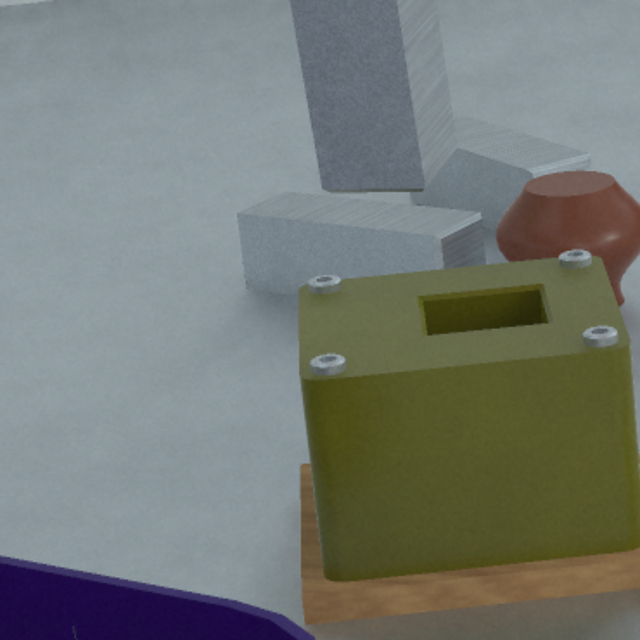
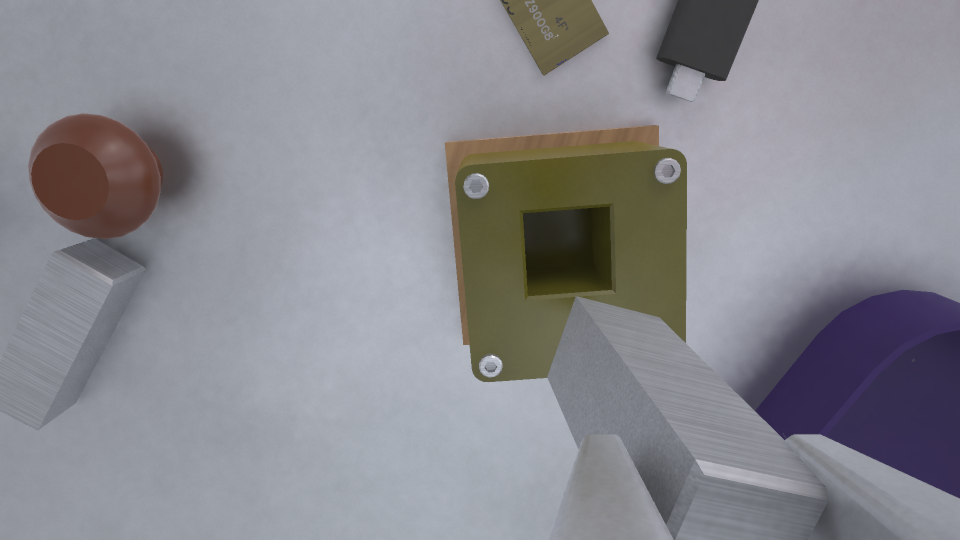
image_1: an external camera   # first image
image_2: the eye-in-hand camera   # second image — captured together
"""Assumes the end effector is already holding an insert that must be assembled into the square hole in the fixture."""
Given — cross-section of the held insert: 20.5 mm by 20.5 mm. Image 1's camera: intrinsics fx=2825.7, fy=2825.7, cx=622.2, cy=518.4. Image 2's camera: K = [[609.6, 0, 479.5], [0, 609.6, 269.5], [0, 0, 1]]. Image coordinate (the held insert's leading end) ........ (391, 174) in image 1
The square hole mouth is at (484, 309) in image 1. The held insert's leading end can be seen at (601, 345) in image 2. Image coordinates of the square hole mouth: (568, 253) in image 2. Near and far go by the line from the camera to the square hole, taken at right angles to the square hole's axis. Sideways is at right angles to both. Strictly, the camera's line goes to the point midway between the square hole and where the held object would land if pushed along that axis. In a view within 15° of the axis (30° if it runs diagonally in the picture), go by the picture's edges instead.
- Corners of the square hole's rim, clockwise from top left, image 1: (422, 297), (539, 285), (549, 321), (427, 334)
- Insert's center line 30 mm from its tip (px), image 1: (367, 22)
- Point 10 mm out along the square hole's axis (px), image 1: (479, 260)
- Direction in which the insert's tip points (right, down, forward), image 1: [0.11, 0.88, 0.47]
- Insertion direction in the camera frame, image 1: [0.07, 0.92, 0.38]
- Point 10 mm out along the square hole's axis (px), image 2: (574, 261)
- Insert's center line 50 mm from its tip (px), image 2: (694, 480)
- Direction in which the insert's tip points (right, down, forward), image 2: [-0.10, -0.29, 0.95]
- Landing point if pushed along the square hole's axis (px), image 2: (580, 305)
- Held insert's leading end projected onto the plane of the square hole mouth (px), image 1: (407, 321)
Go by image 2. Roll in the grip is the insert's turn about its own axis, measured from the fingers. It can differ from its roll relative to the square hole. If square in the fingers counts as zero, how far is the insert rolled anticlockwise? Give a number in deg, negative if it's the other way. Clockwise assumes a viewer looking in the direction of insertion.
-16.5
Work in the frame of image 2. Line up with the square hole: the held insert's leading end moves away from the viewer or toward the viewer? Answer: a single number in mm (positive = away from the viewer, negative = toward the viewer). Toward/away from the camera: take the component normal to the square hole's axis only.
-15
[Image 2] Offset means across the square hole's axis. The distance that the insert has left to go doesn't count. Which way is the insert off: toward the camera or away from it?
Away from the camera, 15 mm.
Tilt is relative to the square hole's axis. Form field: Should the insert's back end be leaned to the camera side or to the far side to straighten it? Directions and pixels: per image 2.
The back end should be leaned 4.9° to the camera side.
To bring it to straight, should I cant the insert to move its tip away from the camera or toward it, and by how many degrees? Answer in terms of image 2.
Tip away from the camera, 4.9°
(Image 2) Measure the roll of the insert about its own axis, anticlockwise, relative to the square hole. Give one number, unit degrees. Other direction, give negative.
-20.9
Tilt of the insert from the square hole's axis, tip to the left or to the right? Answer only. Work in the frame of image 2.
Left
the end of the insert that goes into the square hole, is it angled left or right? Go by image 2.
left
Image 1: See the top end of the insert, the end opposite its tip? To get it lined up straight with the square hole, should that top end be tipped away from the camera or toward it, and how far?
Away from the camera, 5.3 degrees.
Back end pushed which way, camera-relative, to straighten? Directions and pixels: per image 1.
Away from the camera.
